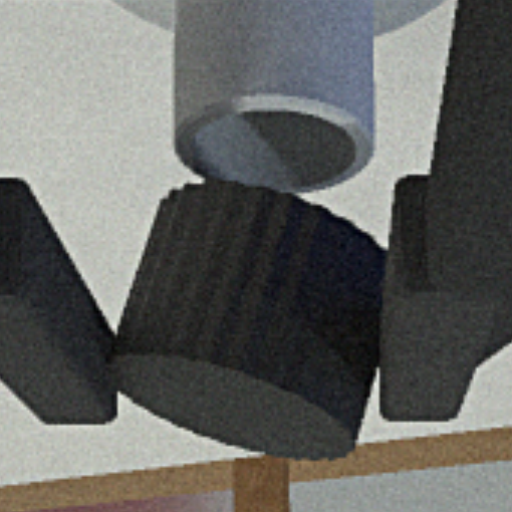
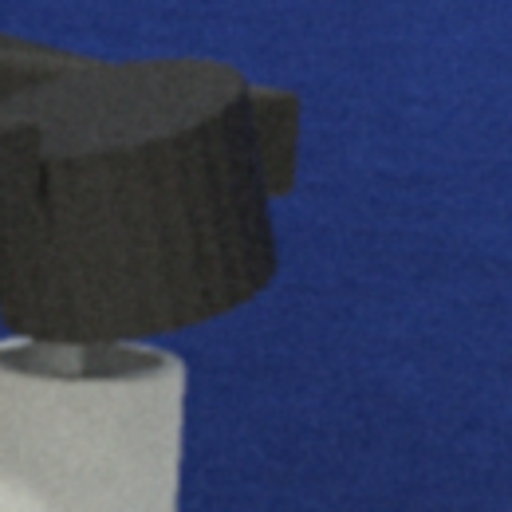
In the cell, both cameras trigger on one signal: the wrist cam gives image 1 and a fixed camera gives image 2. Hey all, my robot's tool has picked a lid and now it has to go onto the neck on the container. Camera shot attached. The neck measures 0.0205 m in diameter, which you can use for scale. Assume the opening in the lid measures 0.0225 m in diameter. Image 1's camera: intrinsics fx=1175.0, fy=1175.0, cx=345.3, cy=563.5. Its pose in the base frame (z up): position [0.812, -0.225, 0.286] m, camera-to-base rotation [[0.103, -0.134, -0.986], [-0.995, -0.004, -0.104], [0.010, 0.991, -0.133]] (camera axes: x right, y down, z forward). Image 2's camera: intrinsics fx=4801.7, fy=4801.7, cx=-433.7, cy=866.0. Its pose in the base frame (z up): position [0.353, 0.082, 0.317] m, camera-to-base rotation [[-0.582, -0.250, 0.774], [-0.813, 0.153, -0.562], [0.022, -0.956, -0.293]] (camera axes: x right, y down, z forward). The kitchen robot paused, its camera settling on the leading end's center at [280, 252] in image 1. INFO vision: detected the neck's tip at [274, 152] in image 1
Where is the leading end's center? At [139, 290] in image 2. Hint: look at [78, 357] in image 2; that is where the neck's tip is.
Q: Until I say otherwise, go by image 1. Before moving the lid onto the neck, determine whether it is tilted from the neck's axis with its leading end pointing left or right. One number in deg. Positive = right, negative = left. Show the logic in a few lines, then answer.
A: Leading end at [280, 252]
10 mm back along its center line: [253, 337]
If it were straight, that would be at [280, 342]
The difference has a component of 26.8 px left
At about 9.5 px/mm, that's 26.8 / 9.5 = 2.8 mm
Its tail end leans asin(2.8 / 10) = 16° that way, so its leading end points right
Final answer: 16
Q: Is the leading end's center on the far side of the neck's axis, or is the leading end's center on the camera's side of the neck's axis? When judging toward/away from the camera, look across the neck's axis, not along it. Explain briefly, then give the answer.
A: Image 1: leading end at [280, 252], neck at [274, 152]
Image 2: leading end at [139, 290], neck at [78, 357]
Let g be the gap along the axis, d the offset away from image 1's camera, and s the offset to the right in image 1
s ≈ 0.6 mm
In image 1 it looks 10.1 mm out along the axis: 0.89 g + 0.45 d = 10.1
In image 2 it looks 5.4 mm across the axis (right is positive): 0.7 d + 0.71 s = 5.4
Solving: g = 7.8 mm, d = 7.1 mm
Final answer: Far side
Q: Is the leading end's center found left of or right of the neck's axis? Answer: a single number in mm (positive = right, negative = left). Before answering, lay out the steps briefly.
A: Leading end at [280, 252], neck at [274, 152]
Gap along the axis ≈ 7.7 mm
Pushed straight on, it lands at [280, 184]
Its miss has a component of 5.7 px right
Scale that way ≈ 9.57 px/mm
Offset = 5.7 / 9.57 = 0.6 mm
Final answer: 0.6
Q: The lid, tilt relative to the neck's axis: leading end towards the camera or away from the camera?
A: Away
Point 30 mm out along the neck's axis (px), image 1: [274, 440]
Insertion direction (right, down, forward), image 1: [-0.01, -0.99, 0.13]
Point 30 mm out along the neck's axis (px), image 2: [95, 48]
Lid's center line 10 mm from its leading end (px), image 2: [120, 192]
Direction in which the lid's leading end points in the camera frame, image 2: [0.23, 0.88, 0.42]
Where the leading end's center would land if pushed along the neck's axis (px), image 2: [134, 369]
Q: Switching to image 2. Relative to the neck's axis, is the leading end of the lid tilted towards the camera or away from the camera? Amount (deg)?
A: 10° away
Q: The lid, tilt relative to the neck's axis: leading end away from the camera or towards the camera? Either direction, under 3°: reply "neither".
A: Away
